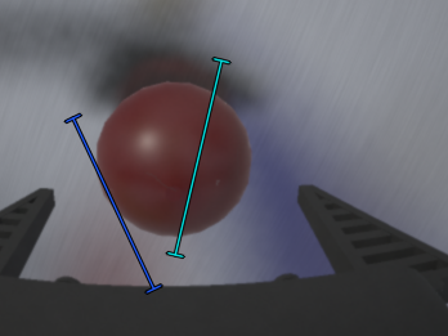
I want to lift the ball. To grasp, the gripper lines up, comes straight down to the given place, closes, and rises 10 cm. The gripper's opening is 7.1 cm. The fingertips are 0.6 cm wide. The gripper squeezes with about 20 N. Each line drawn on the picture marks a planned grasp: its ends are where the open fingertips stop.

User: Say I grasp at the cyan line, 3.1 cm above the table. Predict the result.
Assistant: It's held firmly, and lifts cleanly.
